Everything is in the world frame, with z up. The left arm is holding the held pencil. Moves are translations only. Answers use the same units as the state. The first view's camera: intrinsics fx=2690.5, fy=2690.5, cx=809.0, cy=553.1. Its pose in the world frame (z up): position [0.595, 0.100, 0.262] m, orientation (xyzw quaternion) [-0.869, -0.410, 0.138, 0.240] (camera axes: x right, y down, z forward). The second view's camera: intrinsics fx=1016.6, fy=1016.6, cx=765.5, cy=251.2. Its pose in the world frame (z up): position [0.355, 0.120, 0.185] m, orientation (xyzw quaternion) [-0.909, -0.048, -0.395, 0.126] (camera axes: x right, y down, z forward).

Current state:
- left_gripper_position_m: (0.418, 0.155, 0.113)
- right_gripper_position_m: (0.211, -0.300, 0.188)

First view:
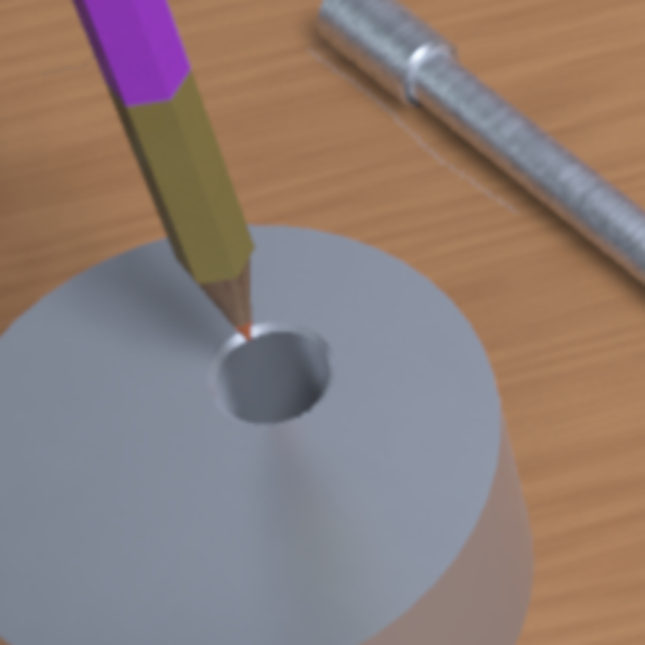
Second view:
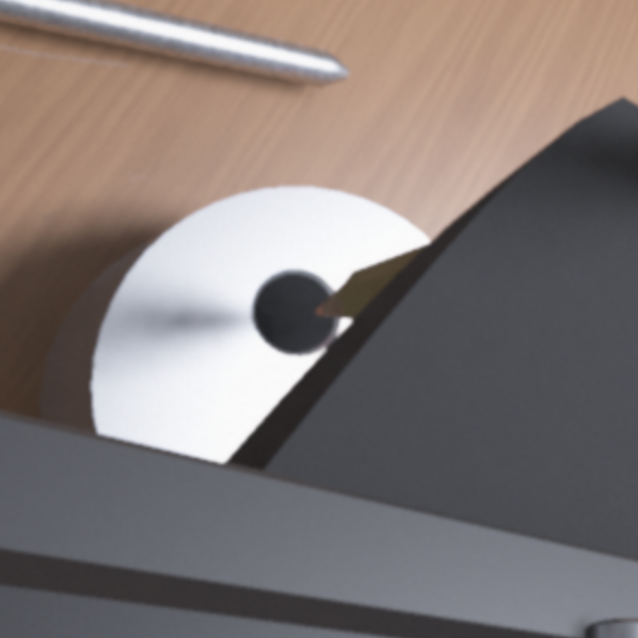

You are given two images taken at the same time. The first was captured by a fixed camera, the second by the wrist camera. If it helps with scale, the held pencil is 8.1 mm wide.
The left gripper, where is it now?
(0.418, 0.155, 0.113)
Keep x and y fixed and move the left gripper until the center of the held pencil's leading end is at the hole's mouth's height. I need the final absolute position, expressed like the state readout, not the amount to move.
(0.418, 0.155, 0.105)
